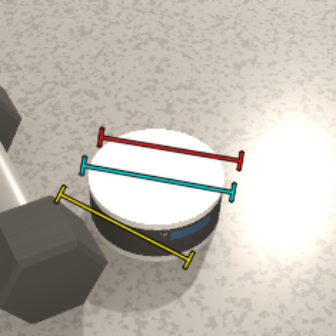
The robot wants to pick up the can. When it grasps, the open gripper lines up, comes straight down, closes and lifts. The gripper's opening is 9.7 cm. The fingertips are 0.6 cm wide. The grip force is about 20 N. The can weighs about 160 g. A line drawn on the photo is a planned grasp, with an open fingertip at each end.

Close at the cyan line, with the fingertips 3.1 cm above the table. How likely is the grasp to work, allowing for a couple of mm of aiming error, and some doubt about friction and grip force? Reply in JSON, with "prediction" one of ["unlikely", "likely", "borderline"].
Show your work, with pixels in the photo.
Open fingertips: [83, 165] and [232, 192]
Way in: clear.
The fingers overlap it by 0.4 cm from their tips.
Width at the pads: 8.4 cm
Once gripped, the pads press on it head-on.
Weight: about 160 g
Center of mass: [155, 193], 0.3 cm horizontally from the middle of where it's gripped
The pads can hold that.
Answer: {"prediction": "likely"}
